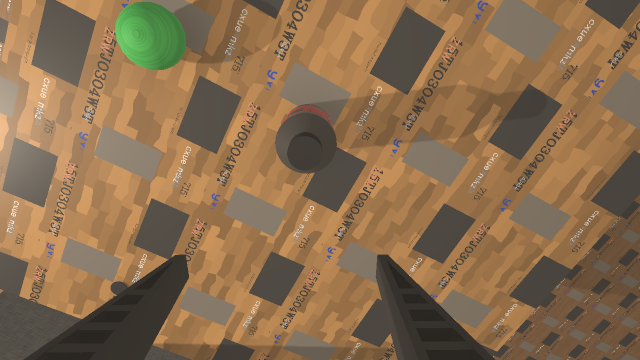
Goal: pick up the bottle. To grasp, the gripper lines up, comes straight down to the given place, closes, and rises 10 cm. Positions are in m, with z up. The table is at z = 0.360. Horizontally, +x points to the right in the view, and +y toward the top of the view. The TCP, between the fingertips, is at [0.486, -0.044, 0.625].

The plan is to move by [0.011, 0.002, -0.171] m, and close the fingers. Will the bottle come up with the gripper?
Yes

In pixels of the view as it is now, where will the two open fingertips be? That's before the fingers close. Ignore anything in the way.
[276, 148] and [353, 148]

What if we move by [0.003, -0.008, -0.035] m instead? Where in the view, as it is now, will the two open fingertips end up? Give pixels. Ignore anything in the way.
[224, 235] and [367, 235]

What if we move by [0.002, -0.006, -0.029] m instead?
[217, 239] and [367, 239]
